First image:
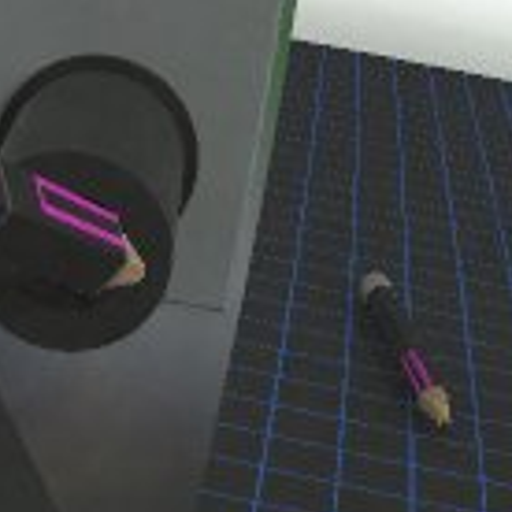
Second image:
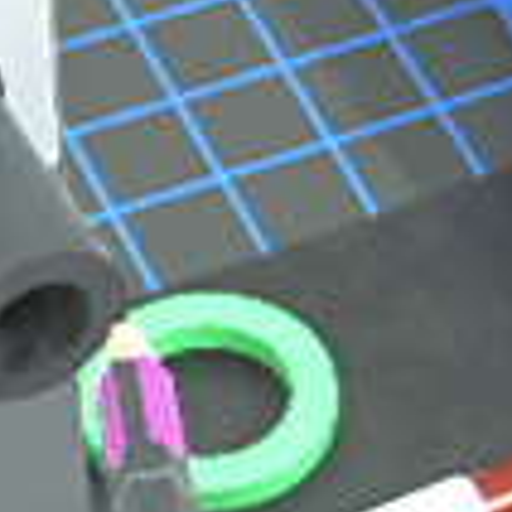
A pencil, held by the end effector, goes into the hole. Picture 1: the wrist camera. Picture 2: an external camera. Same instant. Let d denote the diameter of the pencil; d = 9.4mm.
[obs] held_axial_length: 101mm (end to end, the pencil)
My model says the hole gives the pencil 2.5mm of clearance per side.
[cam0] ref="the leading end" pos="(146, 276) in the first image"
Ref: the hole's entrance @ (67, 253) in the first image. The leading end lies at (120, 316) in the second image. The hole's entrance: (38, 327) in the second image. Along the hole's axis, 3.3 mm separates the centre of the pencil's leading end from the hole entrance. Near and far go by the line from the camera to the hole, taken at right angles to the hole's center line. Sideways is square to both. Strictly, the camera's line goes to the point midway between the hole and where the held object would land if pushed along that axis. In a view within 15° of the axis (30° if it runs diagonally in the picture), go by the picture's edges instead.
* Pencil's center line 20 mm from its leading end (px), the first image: (85, 250)
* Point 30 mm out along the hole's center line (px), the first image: (35, 357)
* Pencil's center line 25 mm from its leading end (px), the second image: (136, 406)
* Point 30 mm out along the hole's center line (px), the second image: (152, 496)
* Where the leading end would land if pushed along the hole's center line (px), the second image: (107, 298)
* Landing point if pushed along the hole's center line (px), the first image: (148, 266)
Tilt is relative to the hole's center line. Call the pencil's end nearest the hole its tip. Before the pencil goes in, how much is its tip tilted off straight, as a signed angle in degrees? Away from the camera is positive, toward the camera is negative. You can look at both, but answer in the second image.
+29.5°
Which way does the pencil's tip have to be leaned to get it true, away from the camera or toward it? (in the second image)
Toward
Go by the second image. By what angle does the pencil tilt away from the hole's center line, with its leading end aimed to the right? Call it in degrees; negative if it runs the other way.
10.3
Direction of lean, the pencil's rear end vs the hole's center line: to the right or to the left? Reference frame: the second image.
Left
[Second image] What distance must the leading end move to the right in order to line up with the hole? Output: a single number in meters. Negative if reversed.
-0.009
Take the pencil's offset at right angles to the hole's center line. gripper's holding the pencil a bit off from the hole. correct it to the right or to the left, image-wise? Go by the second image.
to the left
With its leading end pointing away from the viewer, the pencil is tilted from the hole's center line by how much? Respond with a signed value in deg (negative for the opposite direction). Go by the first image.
23.9
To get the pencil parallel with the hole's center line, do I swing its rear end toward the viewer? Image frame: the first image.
No
